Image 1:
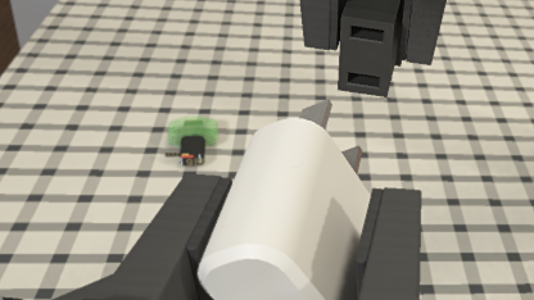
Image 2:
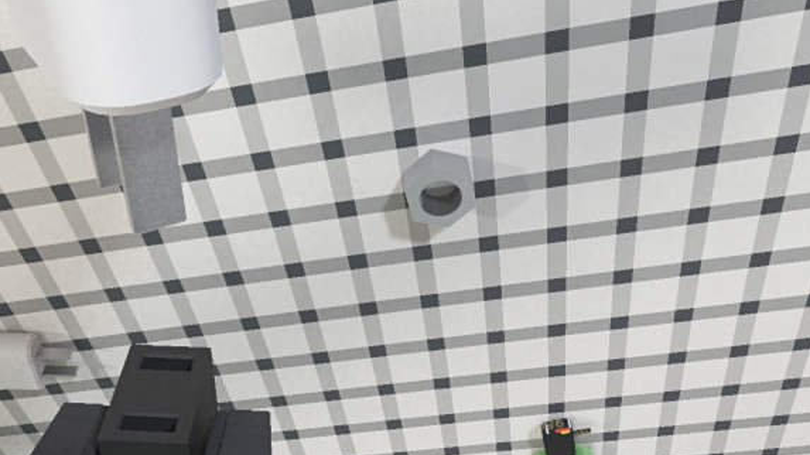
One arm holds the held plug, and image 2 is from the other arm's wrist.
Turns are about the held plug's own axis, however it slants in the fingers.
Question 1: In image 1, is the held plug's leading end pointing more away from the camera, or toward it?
away
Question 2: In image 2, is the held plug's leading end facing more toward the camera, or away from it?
away
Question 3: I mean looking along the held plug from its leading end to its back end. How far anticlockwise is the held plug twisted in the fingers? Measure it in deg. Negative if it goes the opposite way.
-26
